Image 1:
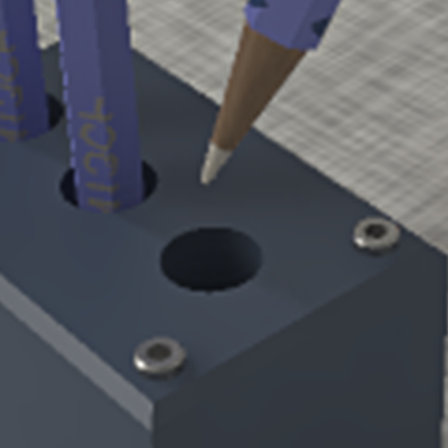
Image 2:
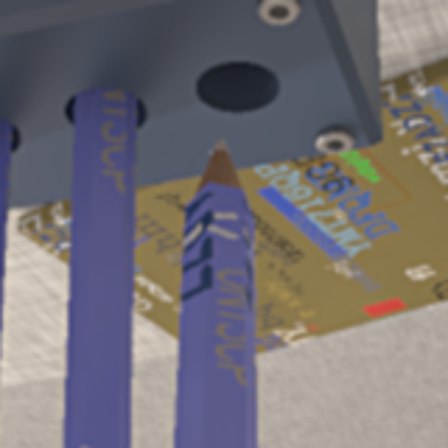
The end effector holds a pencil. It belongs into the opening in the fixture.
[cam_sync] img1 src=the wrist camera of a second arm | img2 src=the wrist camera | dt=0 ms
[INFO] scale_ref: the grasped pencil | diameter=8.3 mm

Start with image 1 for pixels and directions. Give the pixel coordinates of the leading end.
(204, 181)
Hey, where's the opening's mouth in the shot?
(211, 258)
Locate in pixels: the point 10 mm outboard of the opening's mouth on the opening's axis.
(206, 181)
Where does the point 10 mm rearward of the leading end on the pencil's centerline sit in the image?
(245, 98)
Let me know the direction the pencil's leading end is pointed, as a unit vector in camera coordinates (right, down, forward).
[-0.41, 0.80, 0.43]
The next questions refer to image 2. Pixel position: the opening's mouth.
(237, 87)
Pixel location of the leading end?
(220, 141)
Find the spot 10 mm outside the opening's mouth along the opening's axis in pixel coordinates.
(238, 155)
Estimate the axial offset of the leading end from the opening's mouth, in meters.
0.0083
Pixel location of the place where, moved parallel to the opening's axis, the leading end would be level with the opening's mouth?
(220, 85)
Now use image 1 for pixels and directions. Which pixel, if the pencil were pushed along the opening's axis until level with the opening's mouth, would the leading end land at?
(208, 245)
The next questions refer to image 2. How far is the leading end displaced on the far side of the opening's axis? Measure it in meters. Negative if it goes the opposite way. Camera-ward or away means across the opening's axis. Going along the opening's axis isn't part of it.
-0.0005
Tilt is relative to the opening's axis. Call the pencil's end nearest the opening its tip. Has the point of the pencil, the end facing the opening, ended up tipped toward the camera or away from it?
Away from it
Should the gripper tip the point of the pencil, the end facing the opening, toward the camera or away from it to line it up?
Toward the camera
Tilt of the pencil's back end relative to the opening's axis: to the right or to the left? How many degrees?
0 degrees
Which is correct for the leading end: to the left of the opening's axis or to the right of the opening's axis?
Left
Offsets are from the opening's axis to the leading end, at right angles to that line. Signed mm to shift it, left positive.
-2.2 mm
